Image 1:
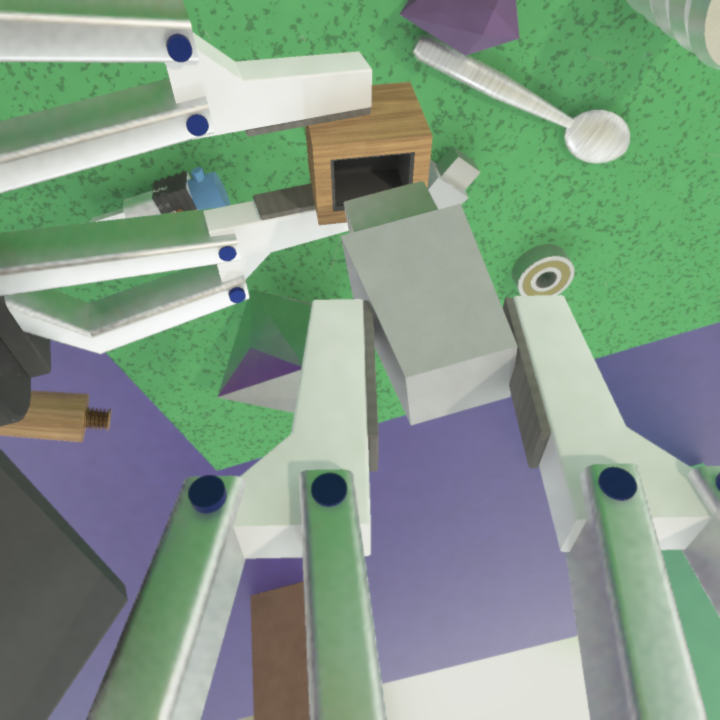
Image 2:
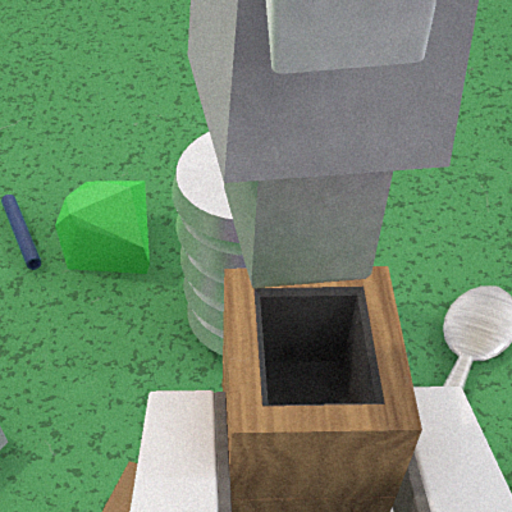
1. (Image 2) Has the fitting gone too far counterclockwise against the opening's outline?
Yes
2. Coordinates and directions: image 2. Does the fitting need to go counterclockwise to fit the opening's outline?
No
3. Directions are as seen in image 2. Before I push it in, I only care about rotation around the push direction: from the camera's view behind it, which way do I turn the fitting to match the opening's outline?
Clockwise
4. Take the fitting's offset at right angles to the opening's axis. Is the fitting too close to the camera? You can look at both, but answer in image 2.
Yes.
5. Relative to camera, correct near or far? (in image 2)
Far
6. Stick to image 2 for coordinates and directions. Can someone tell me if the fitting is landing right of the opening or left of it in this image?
It's landing left of it.
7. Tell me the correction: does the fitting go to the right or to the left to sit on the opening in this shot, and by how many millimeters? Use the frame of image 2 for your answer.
To the right, 4.2 millimeters
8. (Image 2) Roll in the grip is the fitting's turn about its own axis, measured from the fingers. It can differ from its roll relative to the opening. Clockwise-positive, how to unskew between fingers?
+7°
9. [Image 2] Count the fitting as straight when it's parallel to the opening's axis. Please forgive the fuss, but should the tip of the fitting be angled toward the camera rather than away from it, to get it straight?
No
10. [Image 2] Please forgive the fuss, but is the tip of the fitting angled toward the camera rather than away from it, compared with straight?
Yes
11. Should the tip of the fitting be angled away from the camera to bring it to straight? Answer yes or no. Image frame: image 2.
yes
